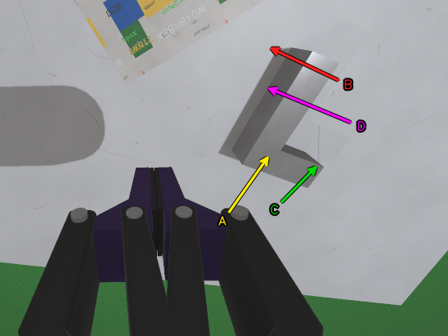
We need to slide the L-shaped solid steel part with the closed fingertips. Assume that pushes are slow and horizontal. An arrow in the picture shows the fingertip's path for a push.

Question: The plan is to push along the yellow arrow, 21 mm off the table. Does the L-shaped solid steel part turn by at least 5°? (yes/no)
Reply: no
